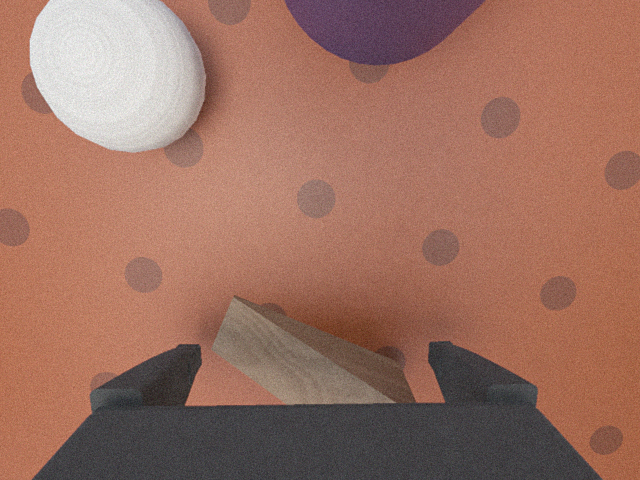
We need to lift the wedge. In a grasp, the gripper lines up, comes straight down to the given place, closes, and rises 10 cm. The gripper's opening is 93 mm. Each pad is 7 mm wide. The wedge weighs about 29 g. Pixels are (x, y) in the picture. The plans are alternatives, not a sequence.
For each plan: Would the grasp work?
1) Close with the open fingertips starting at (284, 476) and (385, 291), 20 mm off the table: Yes.
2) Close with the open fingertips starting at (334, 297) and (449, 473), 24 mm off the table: No.
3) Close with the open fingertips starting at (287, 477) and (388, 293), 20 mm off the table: Yes.
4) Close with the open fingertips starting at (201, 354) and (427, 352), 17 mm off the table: No.
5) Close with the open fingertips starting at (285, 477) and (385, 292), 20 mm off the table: Yes.
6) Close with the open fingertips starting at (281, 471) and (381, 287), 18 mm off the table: Yes.
